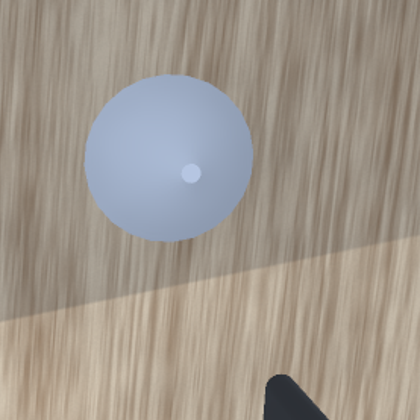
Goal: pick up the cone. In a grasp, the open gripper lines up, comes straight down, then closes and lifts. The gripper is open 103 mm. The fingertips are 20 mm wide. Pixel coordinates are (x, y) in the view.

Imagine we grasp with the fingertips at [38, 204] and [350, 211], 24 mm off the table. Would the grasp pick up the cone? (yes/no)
no
